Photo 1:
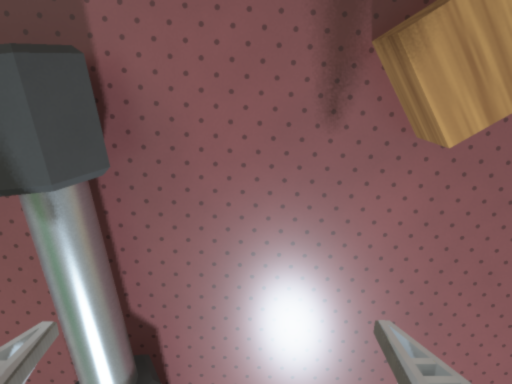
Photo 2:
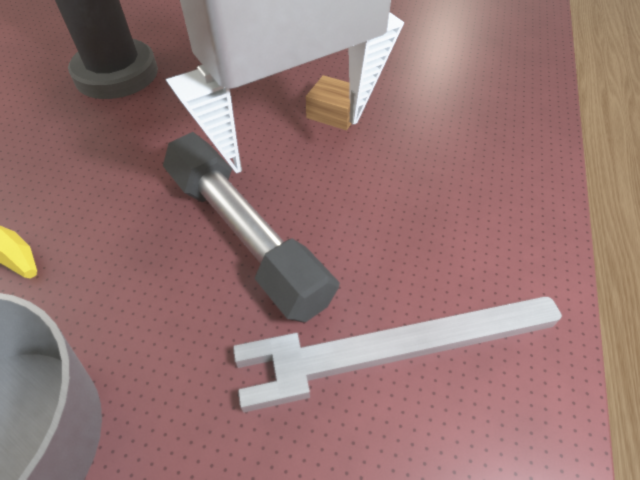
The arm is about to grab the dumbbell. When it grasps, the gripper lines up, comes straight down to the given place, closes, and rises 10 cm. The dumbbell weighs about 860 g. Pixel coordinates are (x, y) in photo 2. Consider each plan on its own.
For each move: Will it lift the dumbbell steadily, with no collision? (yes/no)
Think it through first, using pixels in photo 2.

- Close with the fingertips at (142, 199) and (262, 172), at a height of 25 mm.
Way in: clear.
The fingers overlap it by 7 mm from their tips.
They meet a corner or a slope.
That's too steep for friction to hold.
Answer: no

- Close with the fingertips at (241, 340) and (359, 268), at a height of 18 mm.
Way in: clear.
The fingers overlap it by 22 mm from their tips.
Width at the pads: 46 mm
Once gripped, the pads press on it head-on.
Weight: about 860 g
Center of mass: (242, 218), 89 mm horizontally from the middle of where it's gripped
That's more twist than the pads can resist.
Answer: no

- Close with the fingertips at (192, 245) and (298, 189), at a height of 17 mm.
Way in: clear.
The fingers overlap it by 15 mm from their tips.
Width at the pads: 23 mm
Once gripped, the pads press on it head-on.
Weight: about 860 g
Center of mass: (242, 218), 2 mm horizontally from the middle of where it's gripped
The pads can hold that.
Answer: yes

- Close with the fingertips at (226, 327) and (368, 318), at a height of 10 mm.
Way in: clear.
The fingers overlap it by 23 mm from their tips.
They meet a corner or a slope.
That's too steep for friction to hold.
Answer: no

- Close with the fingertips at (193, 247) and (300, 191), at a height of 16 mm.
Way in: clear.
The fingers overlap it by 16 mm from their tips.
Width at the pads: 24 mm
Once gripped, the pads press on it head-on.
Weight: about 860 g
Center of mass: (242, 218), 2 mm horizontally from the middle of where it's gripped
The pads can hold that.
Answer: yes
